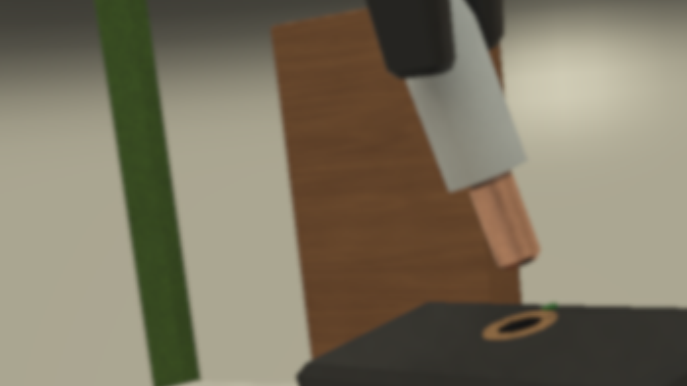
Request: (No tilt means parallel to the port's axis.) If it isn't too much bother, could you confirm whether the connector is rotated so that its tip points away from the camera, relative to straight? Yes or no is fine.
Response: No

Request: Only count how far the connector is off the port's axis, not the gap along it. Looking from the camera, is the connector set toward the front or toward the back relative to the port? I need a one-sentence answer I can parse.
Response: It is set toward the front.

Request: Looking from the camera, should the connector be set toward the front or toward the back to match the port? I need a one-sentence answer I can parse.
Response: It should be set toward the back.

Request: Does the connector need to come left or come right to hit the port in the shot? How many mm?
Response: Left, 2.1 mm

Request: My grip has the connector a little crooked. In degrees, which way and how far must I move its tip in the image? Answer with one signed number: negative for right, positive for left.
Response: 6°

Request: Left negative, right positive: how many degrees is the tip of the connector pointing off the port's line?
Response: 6°

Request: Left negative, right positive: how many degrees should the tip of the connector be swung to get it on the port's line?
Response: -6°
